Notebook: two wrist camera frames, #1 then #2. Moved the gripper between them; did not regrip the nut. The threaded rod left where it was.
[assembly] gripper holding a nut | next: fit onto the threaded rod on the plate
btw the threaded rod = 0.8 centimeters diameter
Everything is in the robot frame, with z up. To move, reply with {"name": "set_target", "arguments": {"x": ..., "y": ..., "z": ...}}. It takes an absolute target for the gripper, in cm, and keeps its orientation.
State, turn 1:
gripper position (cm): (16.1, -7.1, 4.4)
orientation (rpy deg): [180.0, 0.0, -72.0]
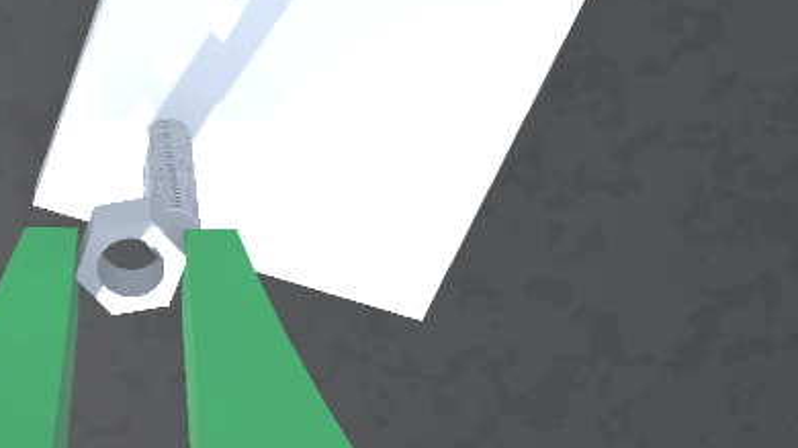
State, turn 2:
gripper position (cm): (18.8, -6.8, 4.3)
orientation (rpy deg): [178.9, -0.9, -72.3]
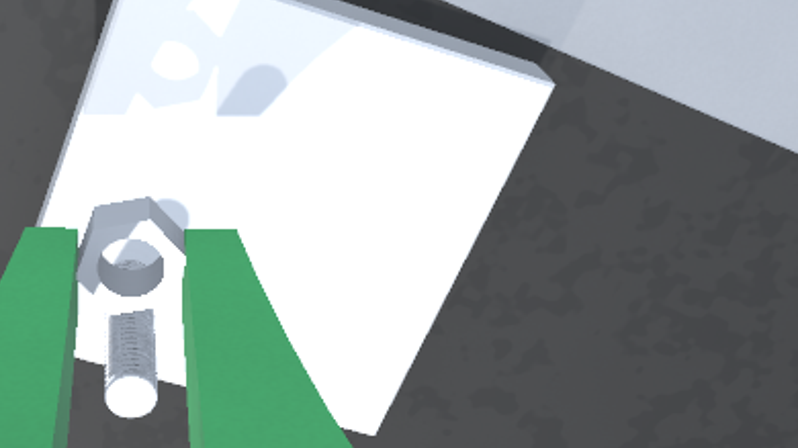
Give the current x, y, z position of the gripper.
(18.8, -6.8, 4.3)
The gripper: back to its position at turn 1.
{"name": "set_target", "arguments": {"x": 16.1, "y": -7.1, "z": 4.4}}
